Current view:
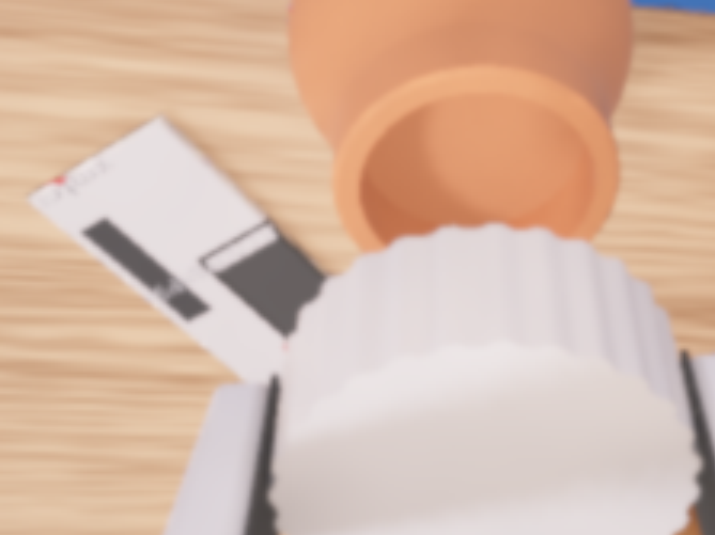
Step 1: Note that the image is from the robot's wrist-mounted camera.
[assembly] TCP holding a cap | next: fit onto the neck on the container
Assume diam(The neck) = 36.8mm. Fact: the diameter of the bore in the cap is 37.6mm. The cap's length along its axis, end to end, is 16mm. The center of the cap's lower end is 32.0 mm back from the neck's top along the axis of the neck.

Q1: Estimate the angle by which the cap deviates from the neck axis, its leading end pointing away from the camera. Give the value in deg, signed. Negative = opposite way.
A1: +1

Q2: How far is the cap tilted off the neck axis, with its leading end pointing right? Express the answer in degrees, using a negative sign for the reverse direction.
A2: +2

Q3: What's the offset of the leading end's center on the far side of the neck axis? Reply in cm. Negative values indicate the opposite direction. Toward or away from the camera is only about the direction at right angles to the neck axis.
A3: -0.09

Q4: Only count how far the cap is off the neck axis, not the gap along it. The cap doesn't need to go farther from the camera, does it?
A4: Yes, it does.
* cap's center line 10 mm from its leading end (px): x=486, y=446
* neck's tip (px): x=478, y=189
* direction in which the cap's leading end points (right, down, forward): [-0.09, -0.59, 0.80]
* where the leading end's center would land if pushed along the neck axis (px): x=464, y=185
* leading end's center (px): x=482, y=373
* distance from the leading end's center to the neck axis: 0.19 cm
